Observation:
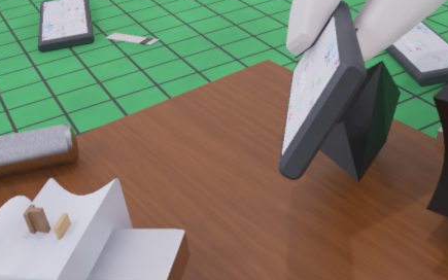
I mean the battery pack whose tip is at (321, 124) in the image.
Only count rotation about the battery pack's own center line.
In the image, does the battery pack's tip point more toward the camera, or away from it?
toward
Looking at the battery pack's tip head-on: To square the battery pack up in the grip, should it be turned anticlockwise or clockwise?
clockwise
